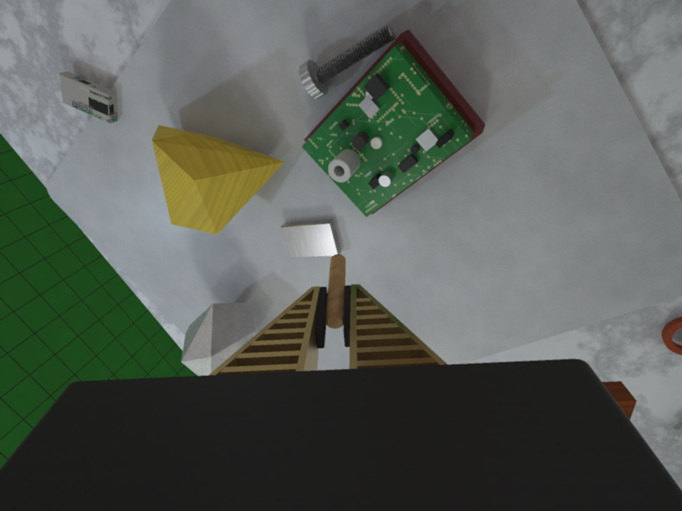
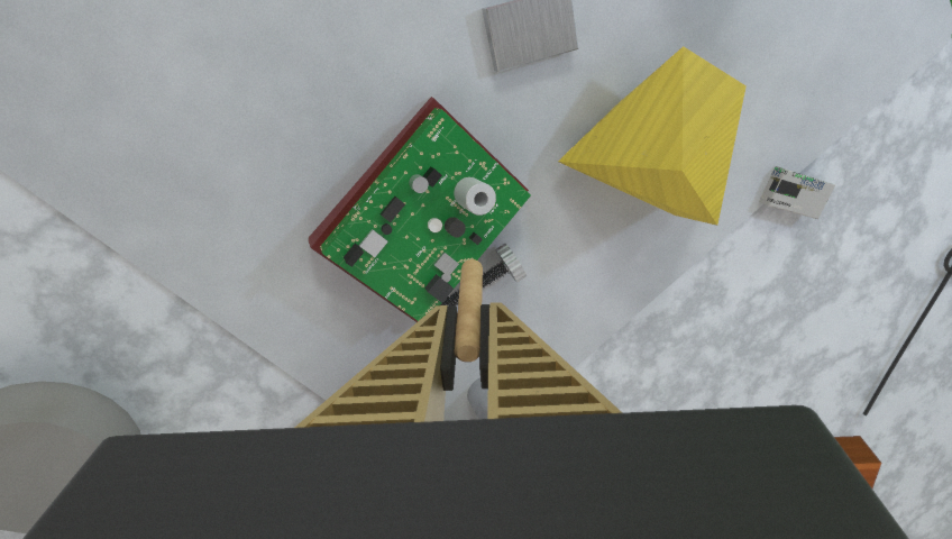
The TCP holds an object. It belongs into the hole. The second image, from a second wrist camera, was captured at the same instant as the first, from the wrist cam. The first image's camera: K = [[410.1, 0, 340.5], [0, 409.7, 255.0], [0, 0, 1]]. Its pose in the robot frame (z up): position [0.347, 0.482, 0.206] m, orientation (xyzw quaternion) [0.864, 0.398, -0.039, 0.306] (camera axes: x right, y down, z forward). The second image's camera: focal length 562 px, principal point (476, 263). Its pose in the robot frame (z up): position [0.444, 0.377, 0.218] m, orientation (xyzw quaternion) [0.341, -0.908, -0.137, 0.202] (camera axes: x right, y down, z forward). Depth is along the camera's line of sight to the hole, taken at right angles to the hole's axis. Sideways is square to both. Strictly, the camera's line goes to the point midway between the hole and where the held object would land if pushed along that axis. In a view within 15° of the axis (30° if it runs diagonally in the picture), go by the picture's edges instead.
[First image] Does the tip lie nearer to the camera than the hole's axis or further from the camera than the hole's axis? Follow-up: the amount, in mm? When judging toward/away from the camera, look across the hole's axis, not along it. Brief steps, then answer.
The first image: tip at (338, 259), hole at (339, 171)
The second image: tip at (472, 267), hole at (481, 199)
Let g be the gap along the axis, d the offset away from the first image's camera, and s the offset to the right in the first image
s ≈ 24.3 mm
In the first image it looks 23.0 mm out along the axis: 0.55 g + 0.83 d - 0.08 s = 23.0
In the second image it looks 17.1 mm across the axis (down is positive): -1.0 d - 0.05 s = 17.1
Solving: g = 73.0 mm, d = -18.3 mm
Final answer: nearer, 18.3 mm
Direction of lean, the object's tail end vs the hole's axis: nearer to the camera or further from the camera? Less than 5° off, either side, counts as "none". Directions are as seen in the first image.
nearer
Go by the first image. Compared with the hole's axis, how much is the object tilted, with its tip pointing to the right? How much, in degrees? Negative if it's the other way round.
-12
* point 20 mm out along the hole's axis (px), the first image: (323, 187)
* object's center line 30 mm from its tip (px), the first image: (335, 306)
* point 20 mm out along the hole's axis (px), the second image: (500, 210)
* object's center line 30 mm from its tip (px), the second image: (468, 331)
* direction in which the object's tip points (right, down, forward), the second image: [0.02, -0.46, 0.89]
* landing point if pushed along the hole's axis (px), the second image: (407, 208)
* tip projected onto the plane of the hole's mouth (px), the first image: (394, 178)
